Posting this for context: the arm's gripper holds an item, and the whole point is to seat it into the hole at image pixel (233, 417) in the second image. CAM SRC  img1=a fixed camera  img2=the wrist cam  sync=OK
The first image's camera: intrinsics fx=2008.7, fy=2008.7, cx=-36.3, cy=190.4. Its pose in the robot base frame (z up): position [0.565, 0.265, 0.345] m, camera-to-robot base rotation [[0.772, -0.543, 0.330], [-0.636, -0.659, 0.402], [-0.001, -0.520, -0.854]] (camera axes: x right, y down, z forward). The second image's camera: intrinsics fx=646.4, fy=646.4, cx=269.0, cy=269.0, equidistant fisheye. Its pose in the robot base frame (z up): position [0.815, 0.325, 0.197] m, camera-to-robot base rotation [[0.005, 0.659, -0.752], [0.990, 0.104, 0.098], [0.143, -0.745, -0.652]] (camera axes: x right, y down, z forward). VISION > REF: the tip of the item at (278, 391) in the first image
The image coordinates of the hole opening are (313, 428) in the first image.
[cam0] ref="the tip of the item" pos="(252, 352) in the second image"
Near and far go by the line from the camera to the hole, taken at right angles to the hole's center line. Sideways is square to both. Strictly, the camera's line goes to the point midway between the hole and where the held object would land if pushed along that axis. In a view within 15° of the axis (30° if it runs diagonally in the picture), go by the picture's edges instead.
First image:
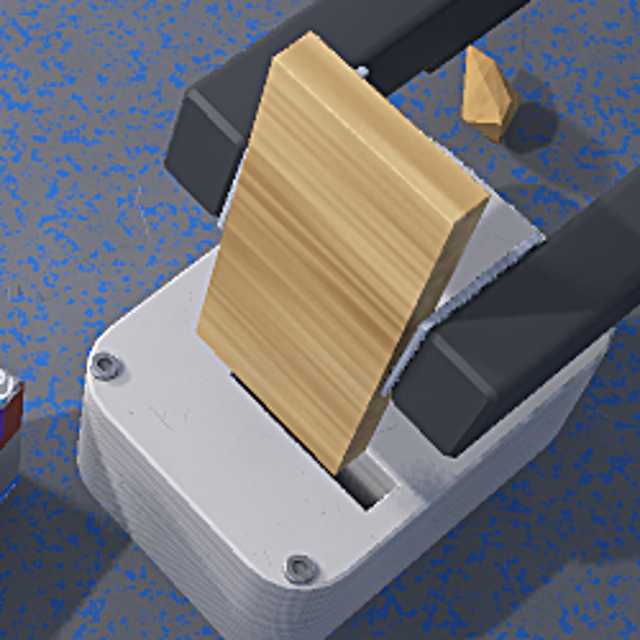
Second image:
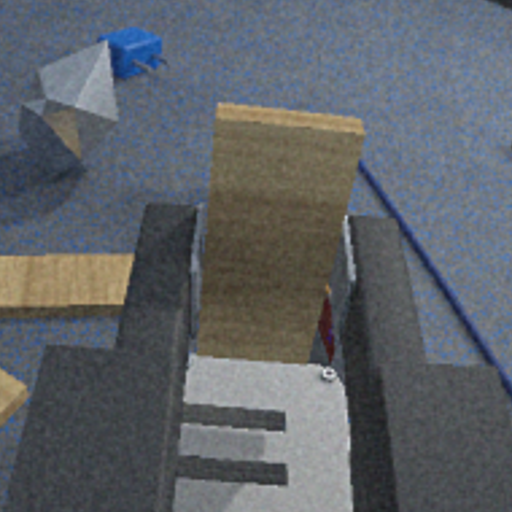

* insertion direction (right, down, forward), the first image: [0.00, 0.52, 0.85]
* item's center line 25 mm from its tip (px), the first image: (306, 317)
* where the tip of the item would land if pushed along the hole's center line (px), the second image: (244, 395)
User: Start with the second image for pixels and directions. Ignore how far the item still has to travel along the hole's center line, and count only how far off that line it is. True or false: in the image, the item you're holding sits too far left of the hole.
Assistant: False
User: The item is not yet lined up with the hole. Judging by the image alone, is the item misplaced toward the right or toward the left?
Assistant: Toward the right
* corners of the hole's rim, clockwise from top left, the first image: (230, 374), (262, 348), (399, 484), (366, 511)
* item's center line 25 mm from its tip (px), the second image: (262, 291)
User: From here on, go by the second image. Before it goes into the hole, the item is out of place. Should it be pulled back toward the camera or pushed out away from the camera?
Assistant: Pulled back
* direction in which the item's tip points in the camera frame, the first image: [-0.03, 0.52, 0.85]
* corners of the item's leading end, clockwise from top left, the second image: (198, 338), (305, 347), (306, 365), (197, 356)
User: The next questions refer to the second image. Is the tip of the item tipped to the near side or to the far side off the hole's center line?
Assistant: far side
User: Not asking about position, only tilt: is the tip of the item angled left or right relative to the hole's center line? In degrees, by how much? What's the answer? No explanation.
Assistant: right, 1°
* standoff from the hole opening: 20.8 mm
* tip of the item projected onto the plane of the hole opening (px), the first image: (262, 445)
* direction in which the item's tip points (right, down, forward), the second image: [-0.12, 0.73, 0.67]
